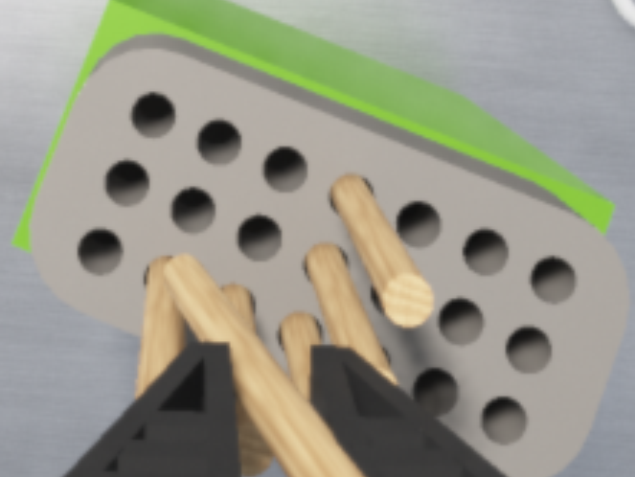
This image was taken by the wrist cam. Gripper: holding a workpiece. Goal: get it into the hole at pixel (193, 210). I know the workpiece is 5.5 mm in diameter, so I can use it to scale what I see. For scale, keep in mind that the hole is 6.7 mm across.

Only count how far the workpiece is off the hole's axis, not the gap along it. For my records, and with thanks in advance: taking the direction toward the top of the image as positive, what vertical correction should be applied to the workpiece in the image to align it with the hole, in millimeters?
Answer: +4 mm
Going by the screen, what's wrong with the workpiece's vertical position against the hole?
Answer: It's low
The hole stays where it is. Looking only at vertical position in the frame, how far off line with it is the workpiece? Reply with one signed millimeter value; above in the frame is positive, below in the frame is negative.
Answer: -4 mm
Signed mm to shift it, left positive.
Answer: -1 mm
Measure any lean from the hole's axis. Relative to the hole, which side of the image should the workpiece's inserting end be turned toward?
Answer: Right
